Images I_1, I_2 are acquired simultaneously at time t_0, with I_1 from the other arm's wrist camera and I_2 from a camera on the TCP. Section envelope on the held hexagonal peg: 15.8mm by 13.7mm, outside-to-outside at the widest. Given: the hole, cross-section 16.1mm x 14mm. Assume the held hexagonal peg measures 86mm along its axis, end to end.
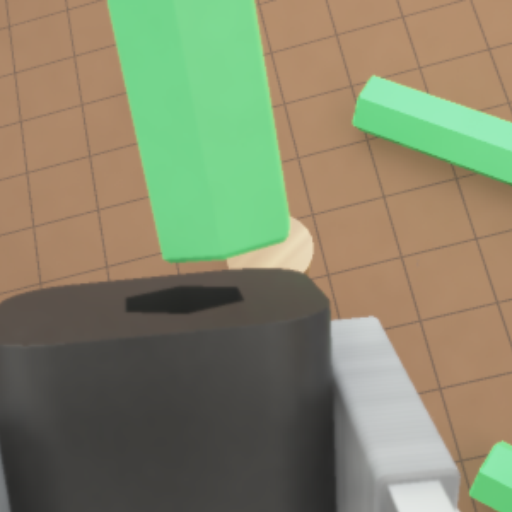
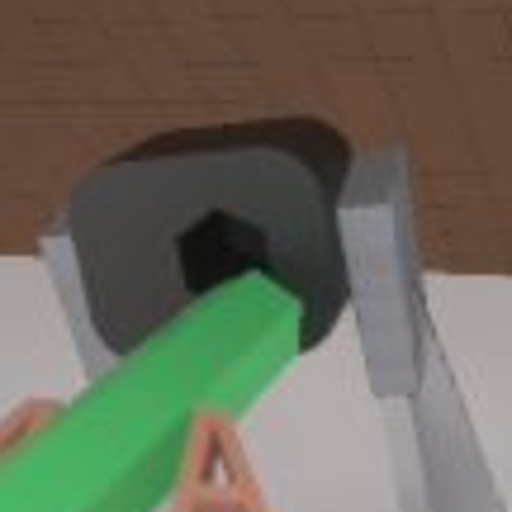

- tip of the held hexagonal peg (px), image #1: (229, 246)
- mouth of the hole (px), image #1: (183, 299)
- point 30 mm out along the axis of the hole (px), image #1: (159, 26)
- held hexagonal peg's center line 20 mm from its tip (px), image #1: (192, 53)
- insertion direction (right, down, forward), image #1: [0.09, 0.92, 0.37]
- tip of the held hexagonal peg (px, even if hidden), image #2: (256, 320)
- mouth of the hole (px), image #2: (225, 260)
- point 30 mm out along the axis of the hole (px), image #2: (163, 323)
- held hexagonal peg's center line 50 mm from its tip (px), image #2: (97, 466)
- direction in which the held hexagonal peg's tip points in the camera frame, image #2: [0.26, -0.40, 0.88]
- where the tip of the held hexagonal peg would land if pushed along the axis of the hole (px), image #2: (267, 305)
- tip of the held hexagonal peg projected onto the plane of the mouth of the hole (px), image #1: (233, 308)
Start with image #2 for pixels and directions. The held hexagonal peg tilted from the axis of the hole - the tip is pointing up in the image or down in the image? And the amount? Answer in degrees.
up, 1°
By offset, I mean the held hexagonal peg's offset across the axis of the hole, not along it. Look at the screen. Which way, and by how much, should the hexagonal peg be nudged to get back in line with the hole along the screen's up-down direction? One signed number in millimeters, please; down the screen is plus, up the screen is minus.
-6.9 mm
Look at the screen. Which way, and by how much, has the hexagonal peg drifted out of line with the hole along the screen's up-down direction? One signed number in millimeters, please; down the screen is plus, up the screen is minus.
+6.9 mm
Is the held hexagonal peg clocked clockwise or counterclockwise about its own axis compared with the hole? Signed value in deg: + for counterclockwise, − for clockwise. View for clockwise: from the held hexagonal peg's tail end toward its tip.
-10
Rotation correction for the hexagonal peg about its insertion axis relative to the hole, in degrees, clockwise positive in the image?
-10
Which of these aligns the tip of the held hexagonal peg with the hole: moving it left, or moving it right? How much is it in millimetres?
left, 6.3 mm
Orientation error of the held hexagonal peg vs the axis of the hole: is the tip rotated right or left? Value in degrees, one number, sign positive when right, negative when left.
7
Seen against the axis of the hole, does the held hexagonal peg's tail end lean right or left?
left
